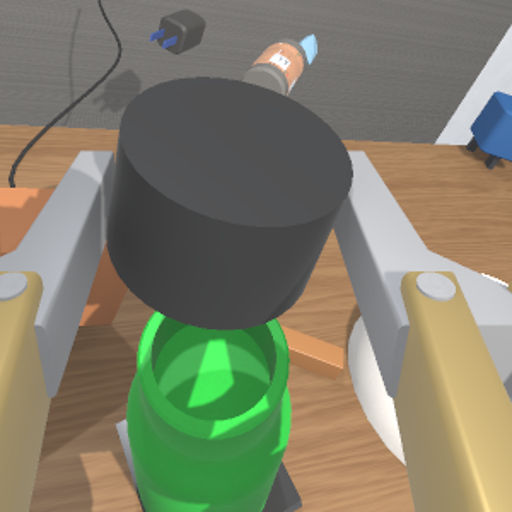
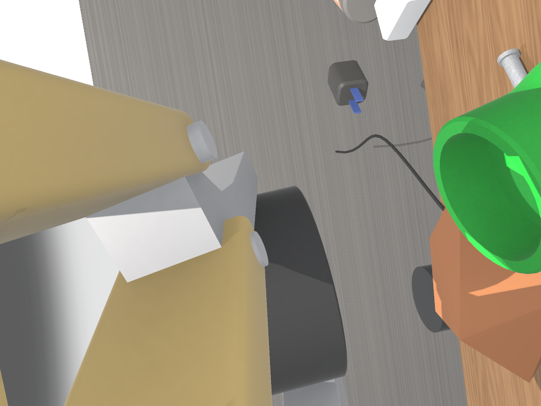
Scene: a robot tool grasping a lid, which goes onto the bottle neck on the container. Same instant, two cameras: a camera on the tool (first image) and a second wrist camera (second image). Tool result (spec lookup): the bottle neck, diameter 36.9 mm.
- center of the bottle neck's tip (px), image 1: [214, 351]
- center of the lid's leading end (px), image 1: [210, 237]
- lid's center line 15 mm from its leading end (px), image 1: [226, 180]
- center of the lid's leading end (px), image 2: [316, 277]
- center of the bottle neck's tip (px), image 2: [484, 197]
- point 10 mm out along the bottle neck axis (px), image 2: [445, 216]
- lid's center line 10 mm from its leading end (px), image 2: [271, 289]
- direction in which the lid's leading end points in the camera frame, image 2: [0.97, -0.23, 0.07]
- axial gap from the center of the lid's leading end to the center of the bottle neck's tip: 40.0 mm
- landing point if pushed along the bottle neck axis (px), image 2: [473, 201]
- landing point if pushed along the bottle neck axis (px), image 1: [205, 334]

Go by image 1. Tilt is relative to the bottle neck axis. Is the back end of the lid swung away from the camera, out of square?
Yes

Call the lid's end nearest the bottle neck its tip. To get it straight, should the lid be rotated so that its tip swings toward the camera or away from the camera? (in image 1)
Away from the camera

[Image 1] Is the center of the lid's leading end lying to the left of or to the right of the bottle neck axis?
left

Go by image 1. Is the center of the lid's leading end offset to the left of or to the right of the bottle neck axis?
left

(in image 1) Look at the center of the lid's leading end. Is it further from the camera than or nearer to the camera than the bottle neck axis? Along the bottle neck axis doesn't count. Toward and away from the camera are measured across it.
further

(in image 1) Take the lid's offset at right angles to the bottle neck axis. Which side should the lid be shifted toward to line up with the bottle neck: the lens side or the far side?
the lens side

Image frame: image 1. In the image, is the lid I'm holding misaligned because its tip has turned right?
No

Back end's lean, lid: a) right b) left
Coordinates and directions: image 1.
a

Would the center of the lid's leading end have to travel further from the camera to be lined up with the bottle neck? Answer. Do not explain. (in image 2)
no

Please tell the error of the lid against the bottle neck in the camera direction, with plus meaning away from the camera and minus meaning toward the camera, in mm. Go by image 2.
+4.8 mm
